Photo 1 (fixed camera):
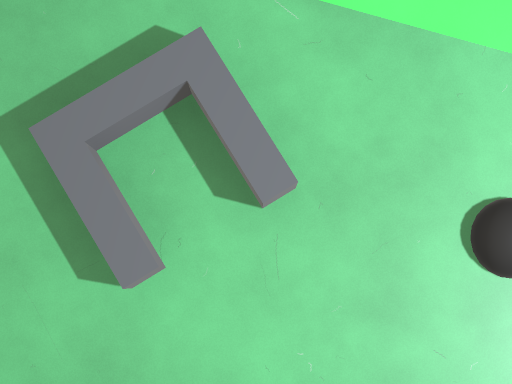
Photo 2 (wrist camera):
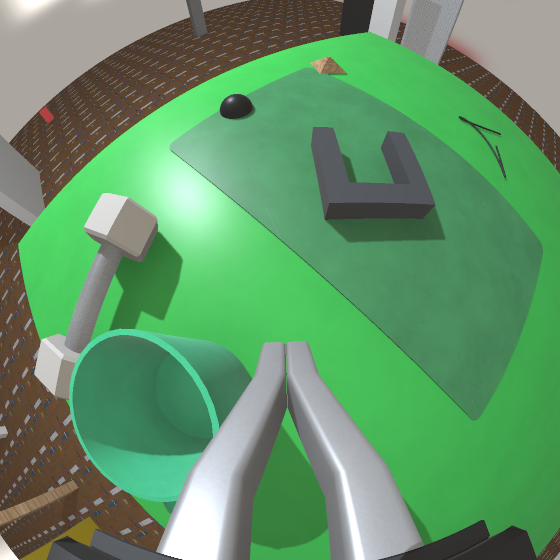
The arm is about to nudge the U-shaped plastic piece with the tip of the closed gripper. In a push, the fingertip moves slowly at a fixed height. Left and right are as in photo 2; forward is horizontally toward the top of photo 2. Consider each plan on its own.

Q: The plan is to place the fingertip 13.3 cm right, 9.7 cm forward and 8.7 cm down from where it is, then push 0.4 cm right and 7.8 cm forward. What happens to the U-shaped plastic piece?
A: It slides, and turns counterclockwise by about 30° (seen from above).

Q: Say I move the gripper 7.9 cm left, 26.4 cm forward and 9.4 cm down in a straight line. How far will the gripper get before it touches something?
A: About 27.3 cm
